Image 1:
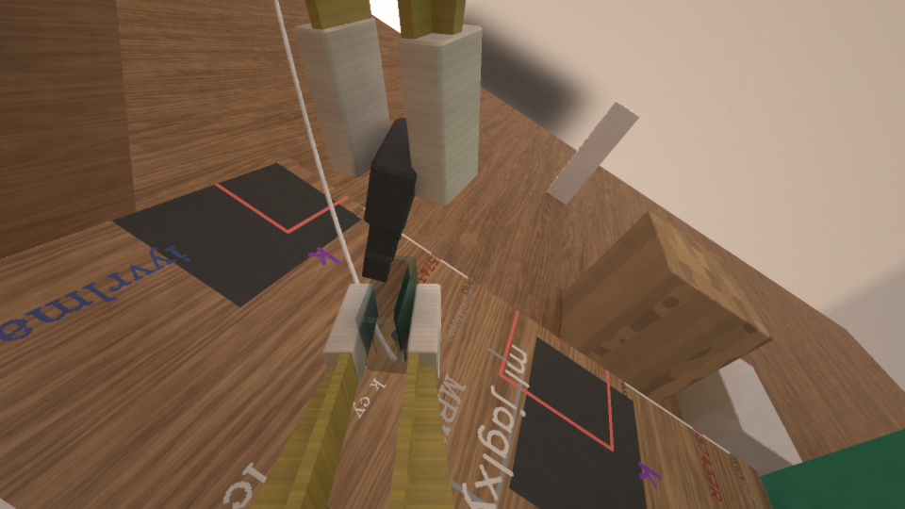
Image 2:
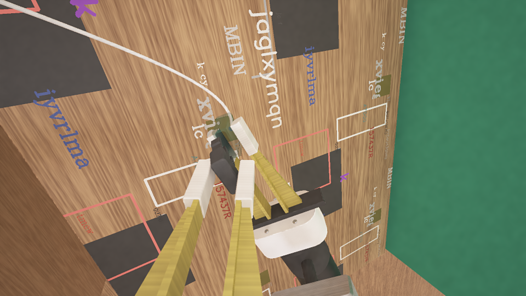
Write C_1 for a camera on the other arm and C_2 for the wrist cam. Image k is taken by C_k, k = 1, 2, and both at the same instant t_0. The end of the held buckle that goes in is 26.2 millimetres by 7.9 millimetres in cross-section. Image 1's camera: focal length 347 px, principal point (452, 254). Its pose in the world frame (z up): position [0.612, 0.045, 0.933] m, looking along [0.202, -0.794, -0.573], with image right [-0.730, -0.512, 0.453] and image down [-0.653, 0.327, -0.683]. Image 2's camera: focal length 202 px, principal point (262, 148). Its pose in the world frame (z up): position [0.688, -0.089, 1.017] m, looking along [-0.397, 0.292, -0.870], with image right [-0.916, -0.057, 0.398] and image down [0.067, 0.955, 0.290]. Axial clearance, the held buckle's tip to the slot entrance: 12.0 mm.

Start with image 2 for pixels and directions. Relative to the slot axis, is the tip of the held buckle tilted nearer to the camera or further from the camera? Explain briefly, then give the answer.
Tip at (222, 149)
30 mm back along its center line: (226, 168)
If it were straight, that would be at (215, 173)
The difference has a component of 6.1 px nearer to the camera
At about 1.04 px/mm, that's 6.1 / 1.04 = 5.9 mm
Its rear end leans asin(5.9 / 30) = 11° that way, so its tip points further from the camera
So: further

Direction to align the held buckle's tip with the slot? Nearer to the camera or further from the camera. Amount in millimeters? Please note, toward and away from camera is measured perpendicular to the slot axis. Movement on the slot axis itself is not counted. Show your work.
Image 2: tip at (222, 149), slot at (227, 144)
Image 1: tip at (383, 254), slot at (387, 286)
Let g be the gap along the axis, d the offset away from image 2's camera, and s the offset to the right in image 2
s ≈ -2.8 mm
In image 2 it looks 5.1 mm out along the axis: 0.57 g + 0.82 d + 0.01 s = 5.1
In image 1 it looks 10.8 mm out along the axis: 0.69 g - 0.32 d - 0.65 s = 10.8
Solving: g = 12.0 mm, d = -2.1 mm
So: further, 2.1 mm

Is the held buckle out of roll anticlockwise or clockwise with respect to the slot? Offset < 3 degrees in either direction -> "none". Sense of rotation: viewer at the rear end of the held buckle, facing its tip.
none

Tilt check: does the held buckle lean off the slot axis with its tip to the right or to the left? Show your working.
Tip at (222, 149)
30 mm back along its center line: (226, 168)
If it were straight, that would be at (215, 173)
The difference has a component of 9.2 px to the right
At about 1.41 px/mm, that's 9.2 / 1.41 = 6.5 mm
Its rear end leans asin(6.5 / 30) = 13° that way, so its tip points to the left
So: left

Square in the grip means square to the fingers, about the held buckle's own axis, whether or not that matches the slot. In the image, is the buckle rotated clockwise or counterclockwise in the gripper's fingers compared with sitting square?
counterclockwise

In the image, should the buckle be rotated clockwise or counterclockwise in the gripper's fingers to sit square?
clockwise

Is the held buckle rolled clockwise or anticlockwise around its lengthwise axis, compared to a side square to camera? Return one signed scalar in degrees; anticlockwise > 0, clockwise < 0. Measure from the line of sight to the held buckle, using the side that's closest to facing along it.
19
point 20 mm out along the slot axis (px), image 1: (378, 243)
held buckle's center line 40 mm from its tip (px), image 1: (404, 148)
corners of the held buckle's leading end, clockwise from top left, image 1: (380, 229), (401, 235), (386, 282), (361, 276)
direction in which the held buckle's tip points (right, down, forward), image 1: [-0.27, 0.69, 0.67]
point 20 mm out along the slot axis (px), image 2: (223, 158)
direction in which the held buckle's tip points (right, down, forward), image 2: [-0.27, -0.45, 0.85]
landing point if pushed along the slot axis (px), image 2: (224, 142)
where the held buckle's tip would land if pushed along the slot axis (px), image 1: (388, 279)
